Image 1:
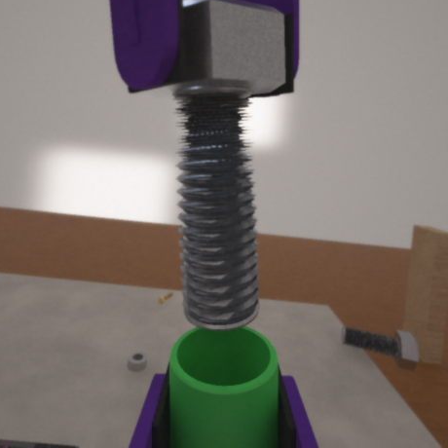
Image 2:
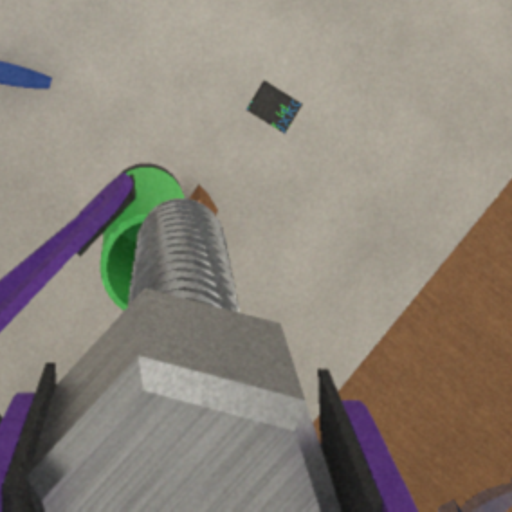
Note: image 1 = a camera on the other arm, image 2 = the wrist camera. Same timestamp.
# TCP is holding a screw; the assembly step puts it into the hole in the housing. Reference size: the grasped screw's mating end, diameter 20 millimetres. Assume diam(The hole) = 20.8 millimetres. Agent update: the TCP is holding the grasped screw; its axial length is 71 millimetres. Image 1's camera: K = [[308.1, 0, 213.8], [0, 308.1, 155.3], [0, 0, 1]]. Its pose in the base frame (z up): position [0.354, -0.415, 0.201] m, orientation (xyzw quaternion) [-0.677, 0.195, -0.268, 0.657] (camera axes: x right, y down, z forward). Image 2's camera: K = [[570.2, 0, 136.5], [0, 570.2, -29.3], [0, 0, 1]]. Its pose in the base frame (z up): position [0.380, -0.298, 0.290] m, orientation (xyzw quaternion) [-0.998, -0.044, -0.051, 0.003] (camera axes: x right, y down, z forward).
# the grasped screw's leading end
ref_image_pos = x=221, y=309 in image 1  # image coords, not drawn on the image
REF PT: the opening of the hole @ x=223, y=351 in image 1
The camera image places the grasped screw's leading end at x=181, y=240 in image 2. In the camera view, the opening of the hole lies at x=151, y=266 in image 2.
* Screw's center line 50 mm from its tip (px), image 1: x=213, y=113
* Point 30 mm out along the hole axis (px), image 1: x=223, y=217
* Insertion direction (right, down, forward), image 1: [0.00, 1.00, 0.01]
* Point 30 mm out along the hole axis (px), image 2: x=157, y=341
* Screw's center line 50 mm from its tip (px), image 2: x=186, y=395
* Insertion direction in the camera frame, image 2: [-0.01, 0.07, 1.00]
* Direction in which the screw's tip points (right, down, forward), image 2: [0.07, 0.04, 1.00]
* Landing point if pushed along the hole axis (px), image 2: x=180, y=232
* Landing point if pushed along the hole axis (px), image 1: x=221, y=325
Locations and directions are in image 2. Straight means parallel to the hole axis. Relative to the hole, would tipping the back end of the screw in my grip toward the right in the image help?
Yes
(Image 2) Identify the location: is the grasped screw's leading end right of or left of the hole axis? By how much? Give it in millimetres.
Right, 8 mm
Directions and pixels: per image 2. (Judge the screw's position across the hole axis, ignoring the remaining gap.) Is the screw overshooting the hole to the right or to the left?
right
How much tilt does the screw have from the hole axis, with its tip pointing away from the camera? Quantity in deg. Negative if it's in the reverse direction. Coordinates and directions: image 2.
-0.9
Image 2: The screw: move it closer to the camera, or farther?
Farther
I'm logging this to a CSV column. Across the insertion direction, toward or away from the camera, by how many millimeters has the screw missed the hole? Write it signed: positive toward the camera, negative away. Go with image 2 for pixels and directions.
7
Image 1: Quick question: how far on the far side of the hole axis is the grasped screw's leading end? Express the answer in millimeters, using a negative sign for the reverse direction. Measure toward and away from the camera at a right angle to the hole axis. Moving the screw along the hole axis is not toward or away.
10
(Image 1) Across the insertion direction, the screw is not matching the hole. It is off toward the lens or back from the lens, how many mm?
Back from the lens, 10 mm.
